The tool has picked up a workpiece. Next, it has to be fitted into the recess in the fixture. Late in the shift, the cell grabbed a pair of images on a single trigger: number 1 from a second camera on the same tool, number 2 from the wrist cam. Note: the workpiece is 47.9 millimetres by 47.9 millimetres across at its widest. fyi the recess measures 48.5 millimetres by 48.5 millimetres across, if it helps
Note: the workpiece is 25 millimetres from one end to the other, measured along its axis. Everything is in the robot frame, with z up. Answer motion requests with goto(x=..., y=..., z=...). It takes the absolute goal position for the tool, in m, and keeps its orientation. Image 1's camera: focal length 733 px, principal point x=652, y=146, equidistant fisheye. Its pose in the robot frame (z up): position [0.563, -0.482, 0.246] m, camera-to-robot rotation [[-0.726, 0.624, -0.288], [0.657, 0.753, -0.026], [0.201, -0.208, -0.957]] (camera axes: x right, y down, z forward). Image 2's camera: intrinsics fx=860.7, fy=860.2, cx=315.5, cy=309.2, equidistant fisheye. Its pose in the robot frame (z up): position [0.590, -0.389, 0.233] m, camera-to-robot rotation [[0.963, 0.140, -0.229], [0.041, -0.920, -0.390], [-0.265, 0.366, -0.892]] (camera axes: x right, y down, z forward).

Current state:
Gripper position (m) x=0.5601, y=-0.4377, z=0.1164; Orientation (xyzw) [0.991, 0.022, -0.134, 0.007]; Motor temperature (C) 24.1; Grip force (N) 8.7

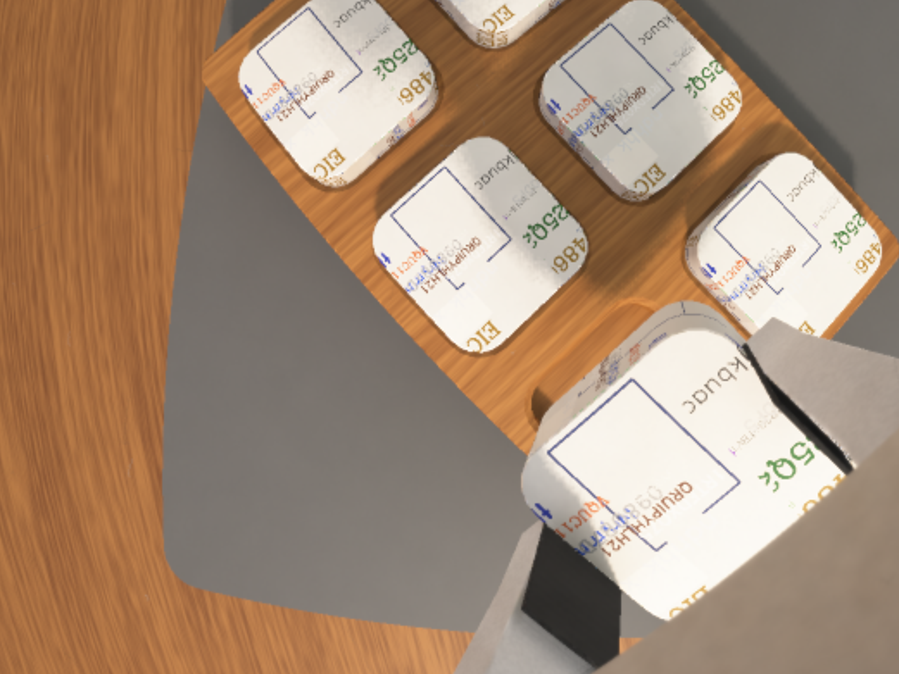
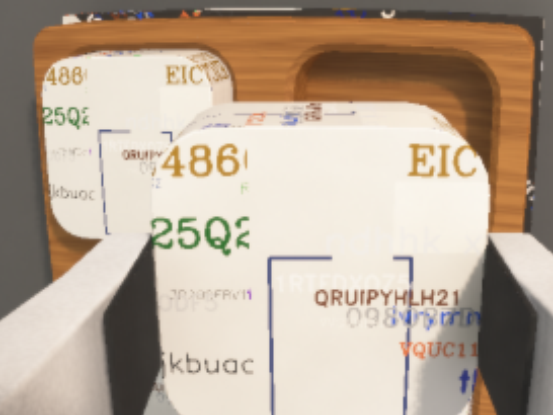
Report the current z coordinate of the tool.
0.1164 m
